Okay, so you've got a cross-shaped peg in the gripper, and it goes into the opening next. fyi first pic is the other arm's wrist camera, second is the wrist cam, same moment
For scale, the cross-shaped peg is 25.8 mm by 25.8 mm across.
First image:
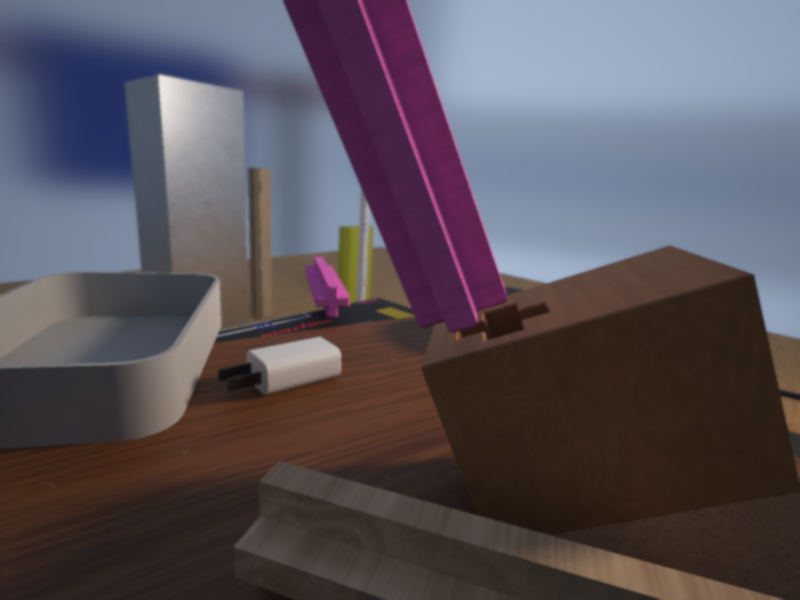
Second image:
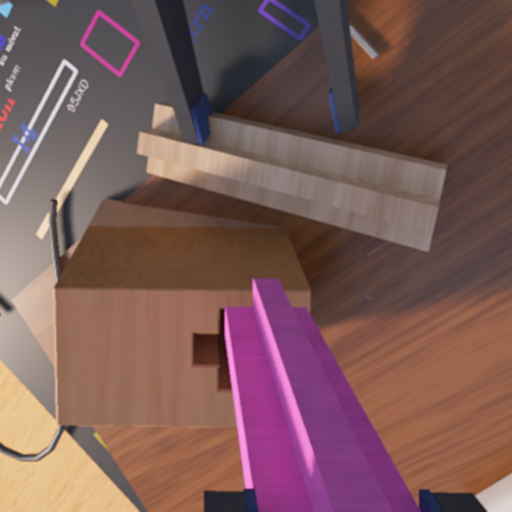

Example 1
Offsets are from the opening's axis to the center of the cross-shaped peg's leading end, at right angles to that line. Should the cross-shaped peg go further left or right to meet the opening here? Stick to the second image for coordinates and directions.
left
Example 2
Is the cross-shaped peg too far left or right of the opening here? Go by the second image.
right
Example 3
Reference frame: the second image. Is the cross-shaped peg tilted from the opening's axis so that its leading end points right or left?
left
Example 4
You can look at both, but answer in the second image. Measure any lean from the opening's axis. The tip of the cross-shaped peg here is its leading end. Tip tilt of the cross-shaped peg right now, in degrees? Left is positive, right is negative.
+1.6°
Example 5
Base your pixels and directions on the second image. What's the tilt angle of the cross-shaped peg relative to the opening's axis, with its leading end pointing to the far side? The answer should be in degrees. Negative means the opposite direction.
+7.7
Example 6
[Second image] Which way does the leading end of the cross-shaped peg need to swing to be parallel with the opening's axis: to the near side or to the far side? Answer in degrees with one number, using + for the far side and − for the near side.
-7.7
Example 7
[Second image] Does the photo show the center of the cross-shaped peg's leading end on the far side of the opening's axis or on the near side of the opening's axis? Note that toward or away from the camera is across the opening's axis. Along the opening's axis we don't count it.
near side
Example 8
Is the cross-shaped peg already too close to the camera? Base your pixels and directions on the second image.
Yes
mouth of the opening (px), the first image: (501, 320)
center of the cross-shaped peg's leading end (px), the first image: (463, 311)
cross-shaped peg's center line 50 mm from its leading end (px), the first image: (398, 140)
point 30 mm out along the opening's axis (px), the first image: (471, 232)
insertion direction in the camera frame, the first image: [0.35, 0.92, 0.18]
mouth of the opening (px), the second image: (235, 350)
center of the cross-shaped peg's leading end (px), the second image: (265, 318)
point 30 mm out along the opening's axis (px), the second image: (242, 406)
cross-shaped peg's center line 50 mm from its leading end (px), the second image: (290, 392)
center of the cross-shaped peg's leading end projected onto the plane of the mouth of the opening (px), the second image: (261, 302)
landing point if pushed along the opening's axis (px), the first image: (475, 346)
